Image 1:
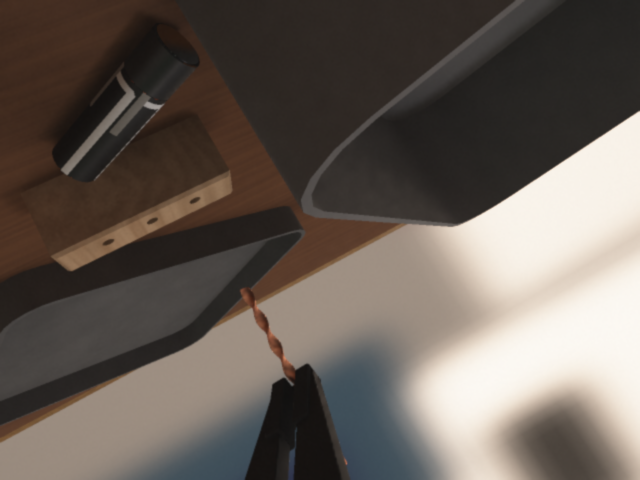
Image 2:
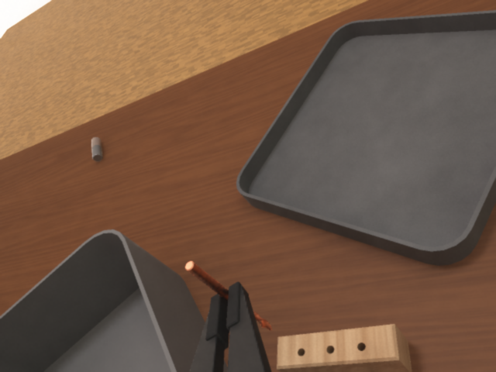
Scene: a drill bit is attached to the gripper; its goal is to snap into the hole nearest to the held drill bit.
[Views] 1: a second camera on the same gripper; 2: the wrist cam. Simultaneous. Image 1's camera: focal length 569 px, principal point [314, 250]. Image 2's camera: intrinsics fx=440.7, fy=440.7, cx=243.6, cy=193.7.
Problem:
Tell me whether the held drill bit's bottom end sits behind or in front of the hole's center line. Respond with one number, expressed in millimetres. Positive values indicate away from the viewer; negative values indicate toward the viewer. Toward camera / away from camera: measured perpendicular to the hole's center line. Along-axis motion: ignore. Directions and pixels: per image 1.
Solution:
0
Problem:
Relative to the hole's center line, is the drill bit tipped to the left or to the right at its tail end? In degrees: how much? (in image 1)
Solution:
0°
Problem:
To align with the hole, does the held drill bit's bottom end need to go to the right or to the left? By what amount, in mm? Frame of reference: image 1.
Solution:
0 mm
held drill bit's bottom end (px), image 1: [244, 288]
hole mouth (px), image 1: [195, 200]
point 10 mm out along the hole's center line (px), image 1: [208, 225]
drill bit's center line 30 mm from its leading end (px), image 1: [289, 371]
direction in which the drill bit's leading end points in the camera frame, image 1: [-0.50, -0.84, 0.21]
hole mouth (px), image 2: [301, 352]
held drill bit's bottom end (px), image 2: [269, 327]
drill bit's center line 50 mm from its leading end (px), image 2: [207, 280]
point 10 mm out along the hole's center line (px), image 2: [292, 345]
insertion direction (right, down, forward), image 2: [0.50, 0.55, 0.66]
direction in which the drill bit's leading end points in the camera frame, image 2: [0.50, 0.56, 0.66]
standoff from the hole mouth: 35 mm
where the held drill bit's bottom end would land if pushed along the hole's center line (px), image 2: [301, 352]
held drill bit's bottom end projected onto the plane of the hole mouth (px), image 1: [195, 200]
